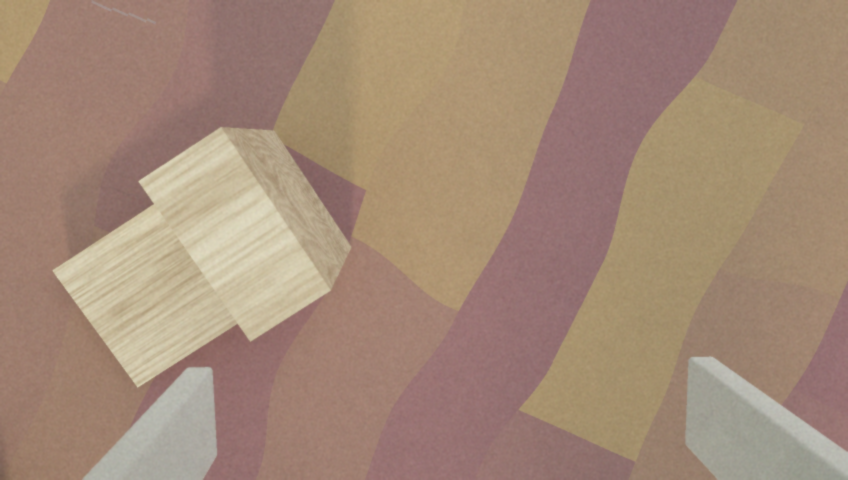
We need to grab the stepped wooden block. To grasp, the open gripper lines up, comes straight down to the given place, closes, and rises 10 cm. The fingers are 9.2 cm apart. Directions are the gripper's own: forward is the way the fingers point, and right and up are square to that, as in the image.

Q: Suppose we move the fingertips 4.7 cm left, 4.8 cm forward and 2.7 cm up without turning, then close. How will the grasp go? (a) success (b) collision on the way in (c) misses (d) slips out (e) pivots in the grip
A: a
